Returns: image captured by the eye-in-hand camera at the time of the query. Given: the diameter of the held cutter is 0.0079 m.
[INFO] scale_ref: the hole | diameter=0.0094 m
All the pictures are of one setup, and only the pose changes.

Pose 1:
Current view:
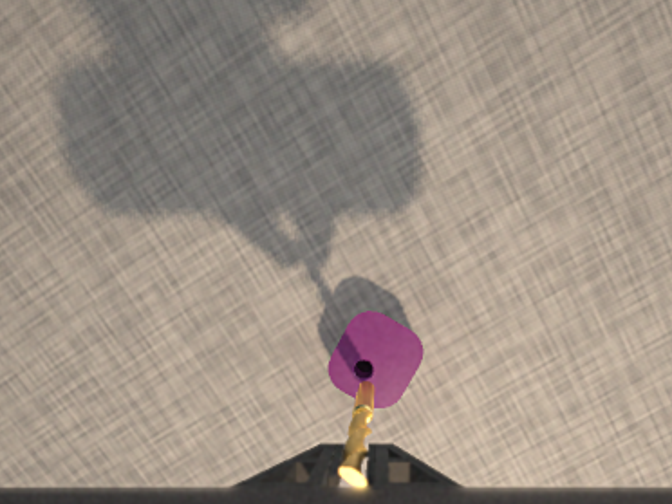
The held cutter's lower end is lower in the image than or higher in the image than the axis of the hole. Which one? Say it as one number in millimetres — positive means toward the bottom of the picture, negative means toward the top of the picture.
7.7
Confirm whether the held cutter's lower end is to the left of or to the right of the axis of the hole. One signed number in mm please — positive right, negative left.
1.8
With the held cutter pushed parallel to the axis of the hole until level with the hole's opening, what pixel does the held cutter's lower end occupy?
(367, 385)
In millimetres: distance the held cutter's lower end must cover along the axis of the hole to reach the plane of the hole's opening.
Unclear when looking along the axis: probably 0 to 15 mm. A side view would settle it.

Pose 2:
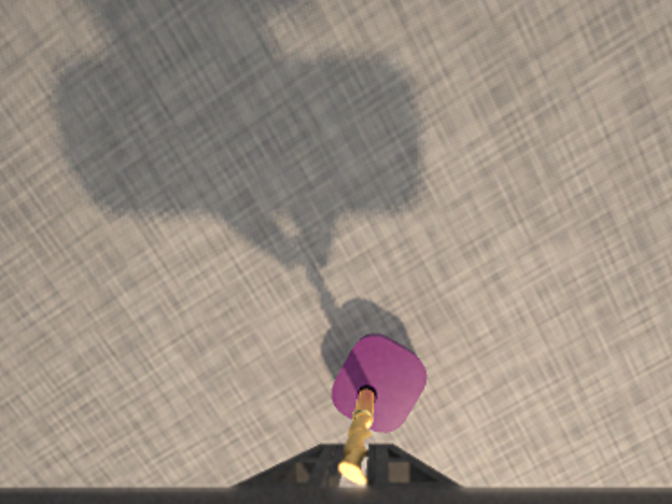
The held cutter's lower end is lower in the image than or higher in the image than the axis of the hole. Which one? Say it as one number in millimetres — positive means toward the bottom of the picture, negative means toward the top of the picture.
0.0
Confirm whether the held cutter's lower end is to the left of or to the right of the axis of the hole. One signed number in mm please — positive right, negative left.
0.0
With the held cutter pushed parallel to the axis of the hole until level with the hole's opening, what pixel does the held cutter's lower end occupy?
(366, 394)
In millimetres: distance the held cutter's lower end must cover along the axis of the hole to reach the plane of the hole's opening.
Unclear when looking along the axis: probably 0 to 11 mm. A side view would settle it.

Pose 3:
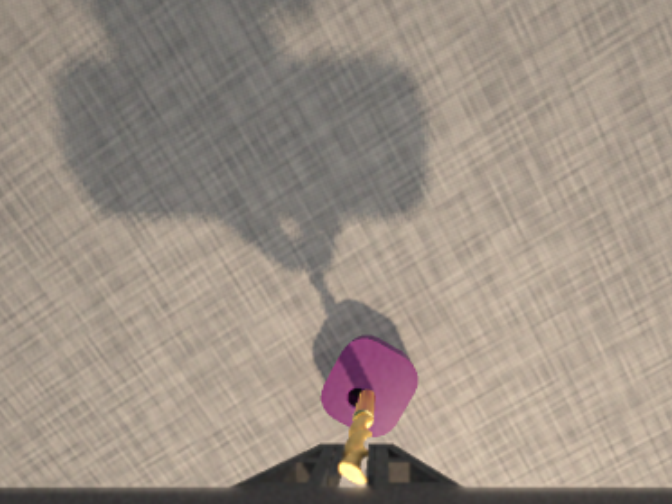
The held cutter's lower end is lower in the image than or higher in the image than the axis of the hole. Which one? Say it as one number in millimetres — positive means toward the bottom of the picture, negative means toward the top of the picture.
-0.9
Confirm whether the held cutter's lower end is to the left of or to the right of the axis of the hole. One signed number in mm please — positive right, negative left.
5.1
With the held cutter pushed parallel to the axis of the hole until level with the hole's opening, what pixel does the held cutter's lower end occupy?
(367, 395)
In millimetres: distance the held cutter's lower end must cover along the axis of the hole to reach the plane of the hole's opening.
Unclear when looking along the axis: probably 0 to 8 mm. A side view would settle it.

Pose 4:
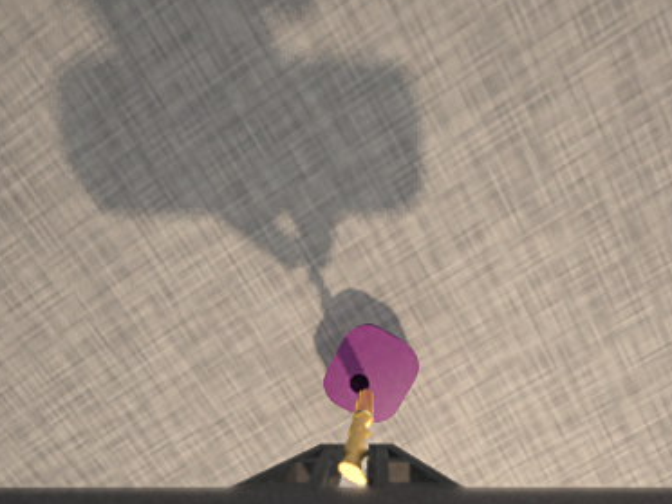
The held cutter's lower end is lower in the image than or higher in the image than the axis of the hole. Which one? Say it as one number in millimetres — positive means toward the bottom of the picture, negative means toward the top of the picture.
5.1
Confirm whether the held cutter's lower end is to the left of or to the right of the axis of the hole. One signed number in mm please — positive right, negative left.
3.8
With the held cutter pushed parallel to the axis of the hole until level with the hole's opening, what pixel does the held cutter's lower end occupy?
(366, 393)
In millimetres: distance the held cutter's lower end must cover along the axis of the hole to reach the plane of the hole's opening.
Unclear when looking along the axis: probably 0 to 13 mm. A side view would settle it.

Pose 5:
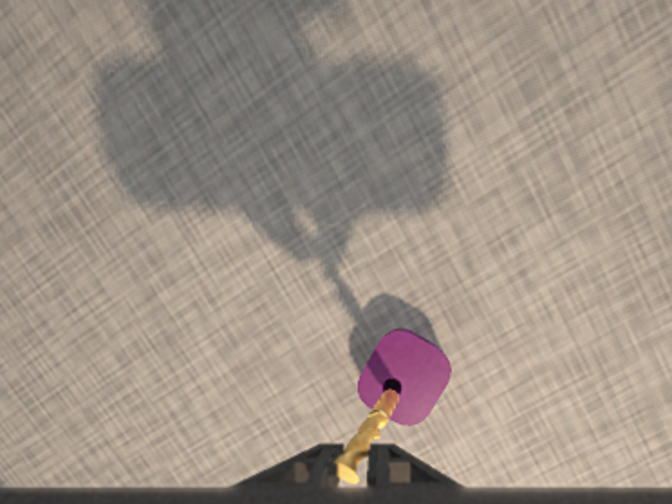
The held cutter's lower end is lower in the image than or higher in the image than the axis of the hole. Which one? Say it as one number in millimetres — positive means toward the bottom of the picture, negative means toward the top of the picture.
2.3
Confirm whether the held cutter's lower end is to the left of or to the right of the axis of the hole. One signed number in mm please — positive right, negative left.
0.0
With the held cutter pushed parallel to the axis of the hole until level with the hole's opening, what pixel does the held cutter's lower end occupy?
(391, 392)
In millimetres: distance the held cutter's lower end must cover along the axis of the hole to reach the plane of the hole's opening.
Unclear when looking along the axis: probably 0 to 18 mm. A side view would settle it.

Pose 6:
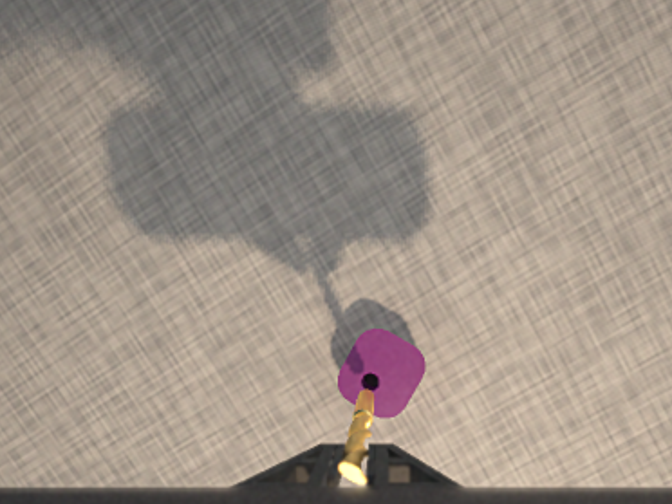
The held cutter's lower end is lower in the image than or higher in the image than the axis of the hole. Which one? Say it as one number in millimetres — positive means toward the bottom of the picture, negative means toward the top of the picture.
5.0
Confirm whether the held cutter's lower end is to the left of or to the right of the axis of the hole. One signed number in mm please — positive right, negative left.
-0.1
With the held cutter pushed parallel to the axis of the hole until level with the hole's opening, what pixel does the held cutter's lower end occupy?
(369, 391)
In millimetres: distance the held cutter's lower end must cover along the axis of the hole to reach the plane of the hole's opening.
Unclear when looking along the axis: probably 7 to 30 mm. A side view would settle it.

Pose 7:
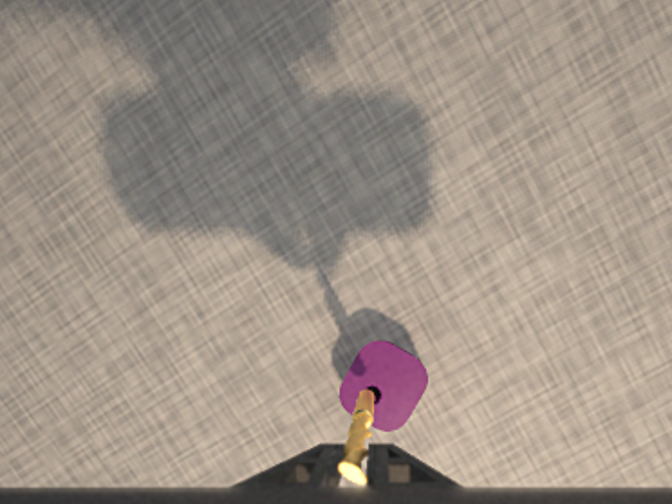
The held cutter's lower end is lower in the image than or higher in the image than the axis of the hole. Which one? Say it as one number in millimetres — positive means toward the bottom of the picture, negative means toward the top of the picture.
-1.9
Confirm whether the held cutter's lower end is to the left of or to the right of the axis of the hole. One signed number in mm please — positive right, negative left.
-1.2
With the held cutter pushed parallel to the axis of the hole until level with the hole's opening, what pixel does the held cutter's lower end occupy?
(369, 391)
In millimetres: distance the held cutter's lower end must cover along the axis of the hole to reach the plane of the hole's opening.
Unclear when looking along the axis: probably 4 to 27 mm. A side view would settle it.

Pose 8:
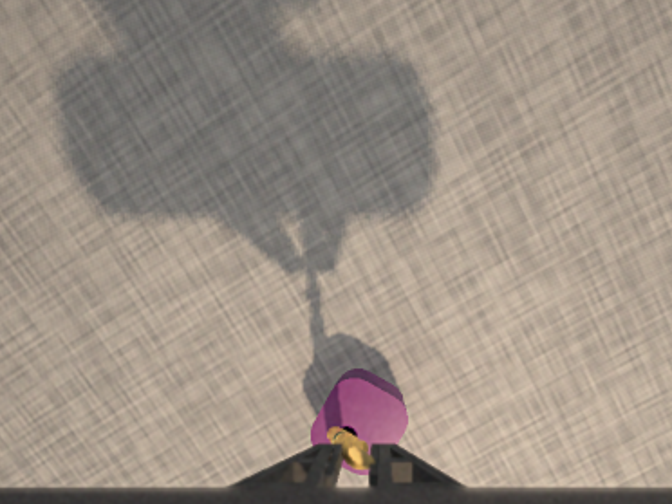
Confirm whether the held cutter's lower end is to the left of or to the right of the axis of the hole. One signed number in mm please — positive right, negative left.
-5.3
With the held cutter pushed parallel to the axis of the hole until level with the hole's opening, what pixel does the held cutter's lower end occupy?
(335, 434)
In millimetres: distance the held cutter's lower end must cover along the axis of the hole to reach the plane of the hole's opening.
Unclear from this far: probably 0 to 5 mm. A closer look would help.
